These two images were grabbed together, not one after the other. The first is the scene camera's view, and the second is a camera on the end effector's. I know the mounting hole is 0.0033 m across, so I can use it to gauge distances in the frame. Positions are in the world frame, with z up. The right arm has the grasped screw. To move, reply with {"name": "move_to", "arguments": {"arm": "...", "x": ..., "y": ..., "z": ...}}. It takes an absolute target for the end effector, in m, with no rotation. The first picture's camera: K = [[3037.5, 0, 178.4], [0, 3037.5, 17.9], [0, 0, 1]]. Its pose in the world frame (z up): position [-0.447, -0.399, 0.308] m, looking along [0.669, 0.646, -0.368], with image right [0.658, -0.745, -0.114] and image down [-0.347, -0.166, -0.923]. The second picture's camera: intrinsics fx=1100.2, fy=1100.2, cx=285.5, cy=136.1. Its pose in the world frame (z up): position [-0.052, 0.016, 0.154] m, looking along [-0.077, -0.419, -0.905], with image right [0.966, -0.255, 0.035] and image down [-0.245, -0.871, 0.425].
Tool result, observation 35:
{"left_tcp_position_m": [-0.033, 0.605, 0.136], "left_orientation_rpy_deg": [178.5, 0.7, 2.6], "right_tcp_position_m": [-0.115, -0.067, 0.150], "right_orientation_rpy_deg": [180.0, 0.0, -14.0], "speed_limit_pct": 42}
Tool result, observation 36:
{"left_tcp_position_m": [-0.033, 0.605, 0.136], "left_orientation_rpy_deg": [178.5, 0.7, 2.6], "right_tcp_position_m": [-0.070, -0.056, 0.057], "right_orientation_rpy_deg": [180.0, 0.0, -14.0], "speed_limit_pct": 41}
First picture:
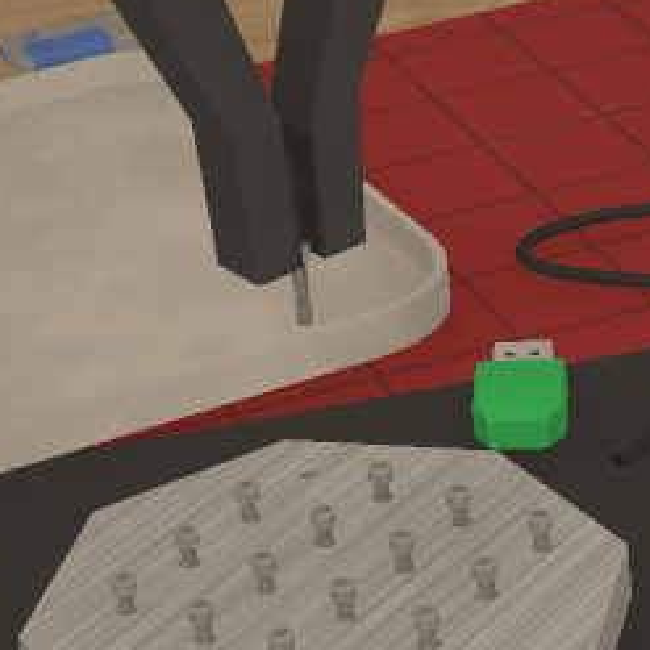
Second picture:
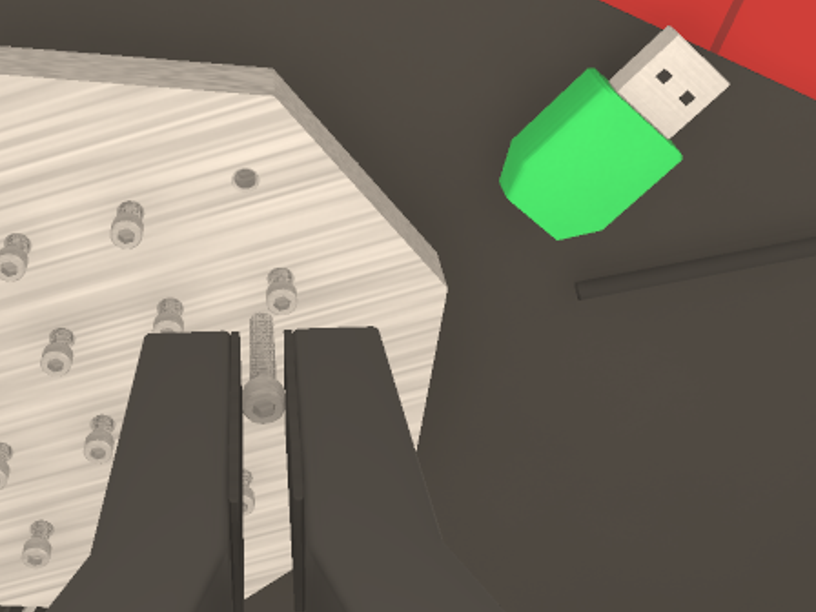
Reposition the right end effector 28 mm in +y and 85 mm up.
{"name": "move_to", "arguments": {"arm": "right", "x": -0.070, "y": -0.028, "z": 0.142}}

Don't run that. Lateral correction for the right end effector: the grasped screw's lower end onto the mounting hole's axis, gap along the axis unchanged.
{"name": "move_to", "arguments": {"arm": "right", "x": -0.071, "y": -0.053, "z": 0.057}}

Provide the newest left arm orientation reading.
[178.5, 0.7, 2.6]
